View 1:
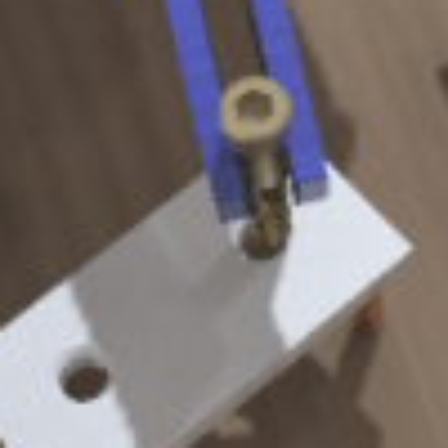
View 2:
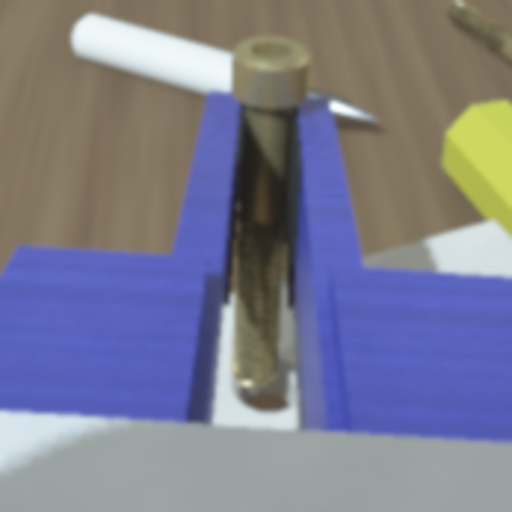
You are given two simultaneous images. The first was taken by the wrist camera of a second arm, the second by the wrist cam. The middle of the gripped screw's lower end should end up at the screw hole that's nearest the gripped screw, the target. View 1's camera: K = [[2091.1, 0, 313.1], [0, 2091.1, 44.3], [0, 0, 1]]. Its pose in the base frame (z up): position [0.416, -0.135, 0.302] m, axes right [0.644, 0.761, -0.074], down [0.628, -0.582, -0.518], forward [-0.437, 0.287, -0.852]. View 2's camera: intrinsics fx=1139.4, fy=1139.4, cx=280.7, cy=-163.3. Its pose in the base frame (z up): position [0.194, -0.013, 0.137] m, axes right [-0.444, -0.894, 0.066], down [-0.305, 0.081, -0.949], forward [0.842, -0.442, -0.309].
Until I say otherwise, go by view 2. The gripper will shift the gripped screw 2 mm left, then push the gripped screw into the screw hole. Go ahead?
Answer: Not yet. That move goes the wrong way. Swing the gripped screw's top 6.0 degrees towards the camera, pivoting on its lower end. Shift the gripped screw 2 mm right. Then push it straight in.
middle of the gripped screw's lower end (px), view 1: (272, 227)
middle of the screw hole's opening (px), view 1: (260, 235)
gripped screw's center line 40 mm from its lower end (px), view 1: (255, 117)
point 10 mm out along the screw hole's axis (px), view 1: (254, 204)
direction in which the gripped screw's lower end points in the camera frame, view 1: [0.04, 0.43, 0.90]
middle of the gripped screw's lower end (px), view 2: (253, 372)
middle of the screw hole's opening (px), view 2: (268, 384)
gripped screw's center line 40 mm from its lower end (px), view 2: (269, 75)
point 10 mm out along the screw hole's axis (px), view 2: (273, 319)
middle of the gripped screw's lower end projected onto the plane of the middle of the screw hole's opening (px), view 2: (253, 382)
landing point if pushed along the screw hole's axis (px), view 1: (273, 232)
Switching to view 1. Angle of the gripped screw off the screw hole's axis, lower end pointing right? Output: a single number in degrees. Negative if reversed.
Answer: -1.0
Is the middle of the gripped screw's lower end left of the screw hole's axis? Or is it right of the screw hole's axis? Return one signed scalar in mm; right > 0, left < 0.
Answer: +2
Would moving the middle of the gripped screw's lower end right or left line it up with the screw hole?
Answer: left
